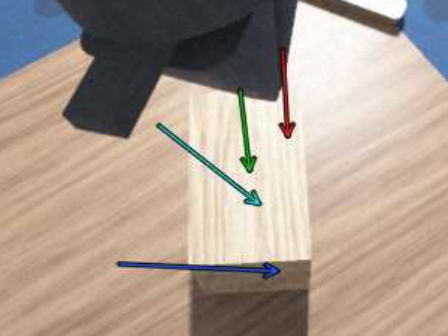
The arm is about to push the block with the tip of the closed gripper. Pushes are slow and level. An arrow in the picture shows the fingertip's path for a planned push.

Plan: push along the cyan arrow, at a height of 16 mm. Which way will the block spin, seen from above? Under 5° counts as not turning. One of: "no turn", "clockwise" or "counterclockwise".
clockwise
